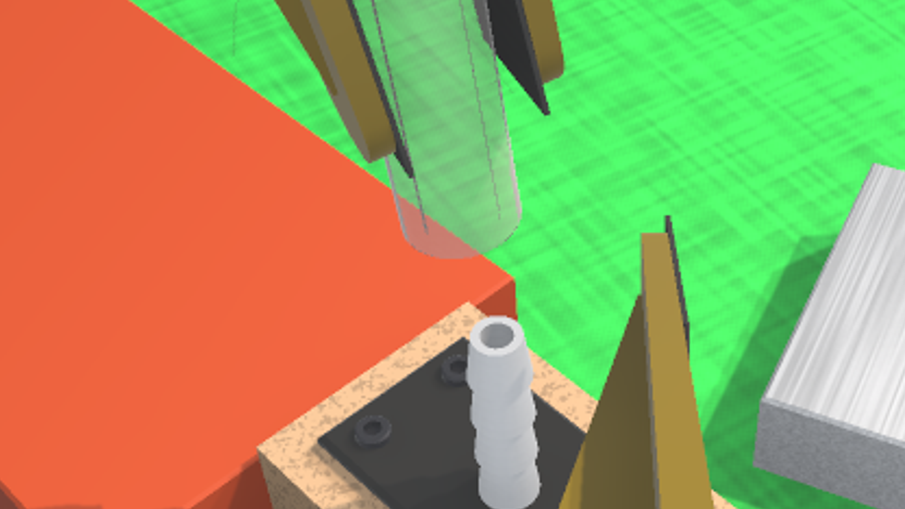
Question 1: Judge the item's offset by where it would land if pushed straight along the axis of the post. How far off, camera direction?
3 mm too far from the camera.

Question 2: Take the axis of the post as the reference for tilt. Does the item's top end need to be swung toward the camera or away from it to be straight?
The top end needs to be swung toward the camera.

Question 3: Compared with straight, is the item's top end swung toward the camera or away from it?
The top end is swung away from the camera.

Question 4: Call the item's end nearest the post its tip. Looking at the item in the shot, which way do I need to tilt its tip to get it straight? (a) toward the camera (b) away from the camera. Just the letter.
b

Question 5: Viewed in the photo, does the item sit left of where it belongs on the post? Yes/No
Yes

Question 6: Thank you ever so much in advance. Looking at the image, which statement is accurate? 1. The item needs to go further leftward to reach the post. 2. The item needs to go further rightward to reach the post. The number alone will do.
2

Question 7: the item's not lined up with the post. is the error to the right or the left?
to the left

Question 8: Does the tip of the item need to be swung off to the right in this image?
No.

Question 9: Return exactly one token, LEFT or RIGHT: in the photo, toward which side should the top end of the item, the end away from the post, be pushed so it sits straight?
RIGHT
